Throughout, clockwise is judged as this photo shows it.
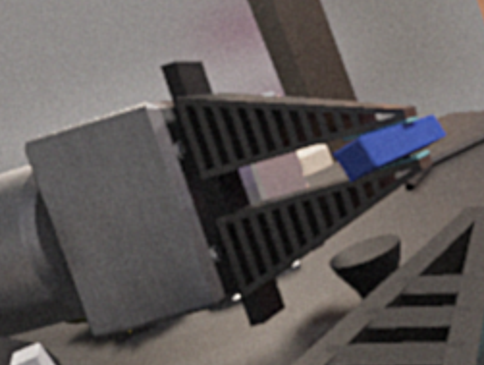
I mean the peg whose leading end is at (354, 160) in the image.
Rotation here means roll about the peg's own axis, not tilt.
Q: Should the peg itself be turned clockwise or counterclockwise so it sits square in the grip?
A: clockwise

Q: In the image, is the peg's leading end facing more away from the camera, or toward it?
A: toward
